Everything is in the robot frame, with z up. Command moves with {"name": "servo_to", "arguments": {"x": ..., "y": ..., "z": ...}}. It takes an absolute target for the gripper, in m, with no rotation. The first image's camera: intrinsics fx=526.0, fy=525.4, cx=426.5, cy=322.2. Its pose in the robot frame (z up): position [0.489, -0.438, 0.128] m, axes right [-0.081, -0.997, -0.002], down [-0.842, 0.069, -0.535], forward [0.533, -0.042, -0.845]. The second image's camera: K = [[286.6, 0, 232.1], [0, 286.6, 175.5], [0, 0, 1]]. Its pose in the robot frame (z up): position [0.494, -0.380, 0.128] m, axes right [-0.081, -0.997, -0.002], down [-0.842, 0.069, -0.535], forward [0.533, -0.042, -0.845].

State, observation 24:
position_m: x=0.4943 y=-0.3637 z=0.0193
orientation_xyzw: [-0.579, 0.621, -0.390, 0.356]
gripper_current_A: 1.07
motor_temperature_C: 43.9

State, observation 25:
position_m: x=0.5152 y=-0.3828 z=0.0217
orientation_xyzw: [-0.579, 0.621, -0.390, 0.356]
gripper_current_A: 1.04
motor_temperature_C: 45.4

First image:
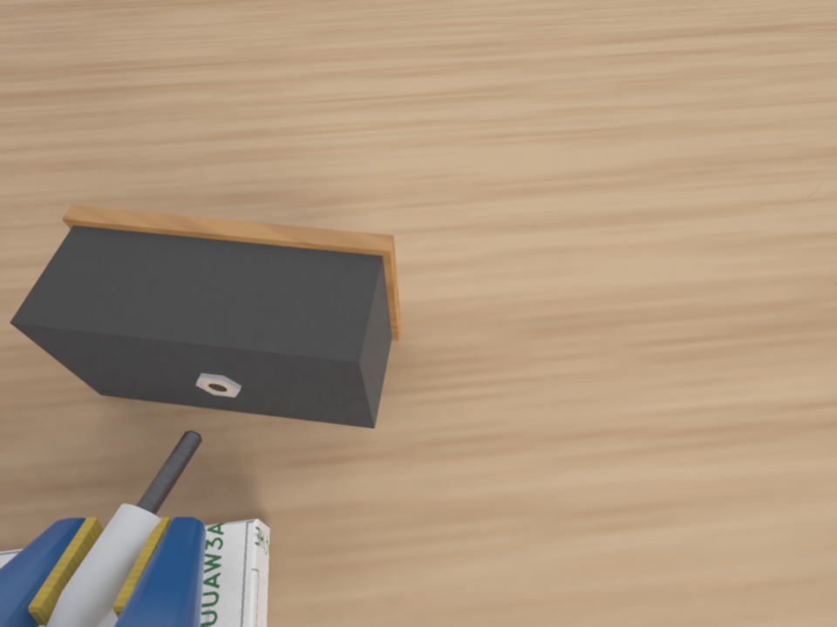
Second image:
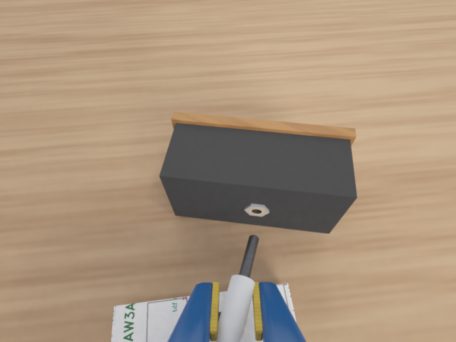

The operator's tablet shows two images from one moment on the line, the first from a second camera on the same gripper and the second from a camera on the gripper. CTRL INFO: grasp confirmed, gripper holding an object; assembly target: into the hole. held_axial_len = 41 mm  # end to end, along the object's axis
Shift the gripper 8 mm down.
{"name": "servo_to", "arguments": {"x": 0.5152, "y": -0.3828, "z": 0.0137}}

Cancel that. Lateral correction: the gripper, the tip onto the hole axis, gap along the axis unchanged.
{"name": "servo_to", "arguments": {"x": 0.5152, "y": -0.3828, "z": 0.0196}}
